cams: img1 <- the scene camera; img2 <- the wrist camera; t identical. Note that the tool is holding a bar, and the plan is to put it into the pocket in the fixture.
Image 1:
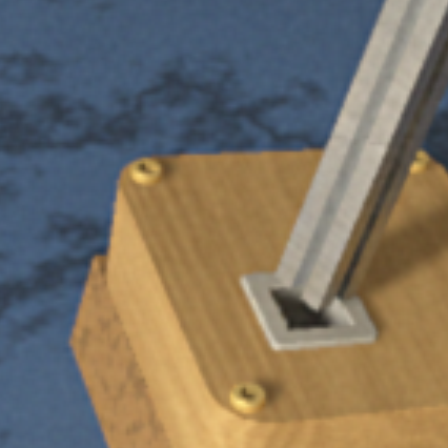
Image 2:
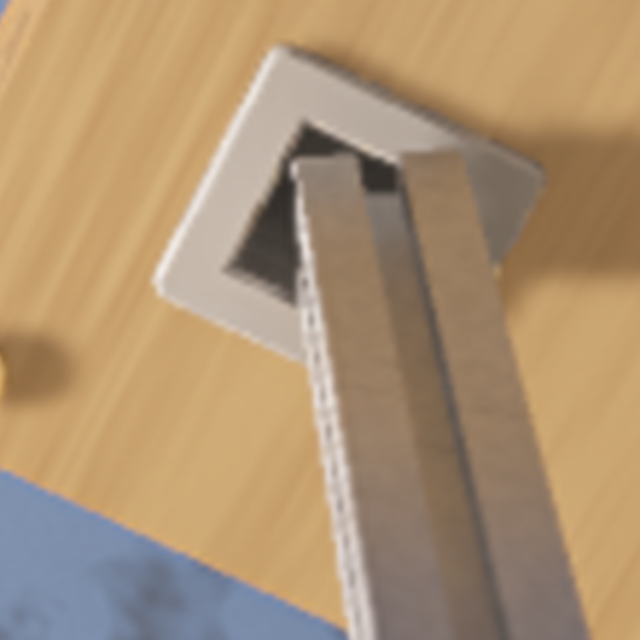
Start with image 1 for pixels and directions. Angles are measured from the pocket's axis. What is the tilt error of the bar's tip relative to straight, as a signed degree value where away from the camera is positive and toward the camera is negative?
-5°
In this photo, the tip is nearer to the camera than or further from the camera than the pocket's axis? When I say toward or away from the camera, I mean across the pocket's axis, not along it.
further
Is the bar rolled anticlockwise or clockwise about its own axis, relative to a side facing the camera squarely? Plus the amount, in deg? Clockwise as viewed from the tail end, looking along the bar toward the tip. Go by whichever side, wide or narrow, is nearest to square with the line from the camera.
clockwise, 30°
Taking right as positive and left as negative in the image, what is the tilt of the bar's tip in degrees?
-8°
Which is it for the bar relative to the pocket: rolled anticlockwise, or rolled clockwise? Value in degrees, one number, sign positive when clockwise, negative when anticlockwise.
-27
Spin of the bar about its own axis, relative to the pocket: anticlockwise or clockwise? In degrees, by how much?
anticlockwise, 27°
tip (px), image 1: (315, 286)
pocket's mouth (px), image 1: (310, 304)
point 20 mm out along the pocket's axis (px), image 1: (332, 208)
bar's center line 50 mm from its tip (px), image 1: (423, 28)
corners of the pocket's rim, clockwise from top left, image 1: (269, 286), (329, 282), (351, 323), (290, 328)
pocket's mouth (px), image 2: (347, 235)
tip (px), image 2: (379, 227)
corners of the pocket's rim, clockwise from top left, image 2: (306, 124), (465, 201), (387, 343), (231, 269)
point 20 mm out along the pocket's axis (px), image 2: (320, 375)
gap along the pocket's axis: 2 mm
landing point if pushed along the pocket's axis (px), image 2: (381, 214)
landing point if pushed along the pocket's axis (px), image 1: (312, 295)
